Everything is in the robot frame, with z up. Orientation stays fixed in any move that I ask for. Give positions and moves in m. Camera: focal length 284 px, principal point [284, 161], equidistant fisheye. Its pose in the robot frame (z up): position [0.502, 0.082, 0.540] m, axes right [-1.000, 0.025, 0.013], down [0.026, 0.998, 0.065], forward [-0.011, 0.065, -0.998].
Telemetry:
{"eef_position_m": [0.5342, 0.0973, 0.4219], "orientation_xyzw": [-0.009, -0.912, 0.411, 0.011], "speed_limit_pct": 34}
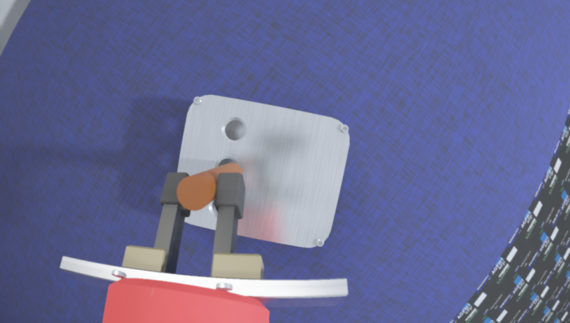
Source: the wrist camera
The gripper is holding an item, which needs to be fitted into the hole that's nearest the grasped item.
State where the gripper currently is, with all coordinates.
[0.5342, 0.0973, 0.4219]

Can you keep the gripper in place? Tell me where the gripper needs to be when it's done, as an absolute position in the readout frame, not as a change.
[0.5342, 0.0973, 0.4219]

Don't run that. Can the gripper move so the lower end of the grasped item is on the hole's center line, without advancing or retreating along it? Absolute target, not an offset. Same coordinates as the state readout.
[0.5388, 0.0952, 0.4219]
